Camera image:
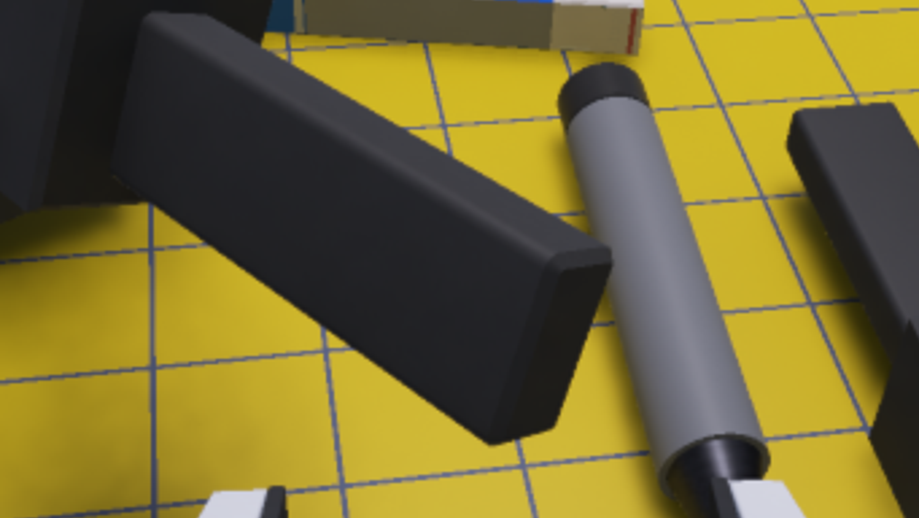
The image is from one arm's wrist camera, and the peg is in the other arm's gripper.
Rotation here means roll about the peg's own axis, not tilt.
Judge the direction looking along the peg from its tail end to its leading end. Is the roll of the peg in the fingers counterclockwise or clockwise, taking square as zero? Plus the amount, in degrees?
Counterclockwise, 26°
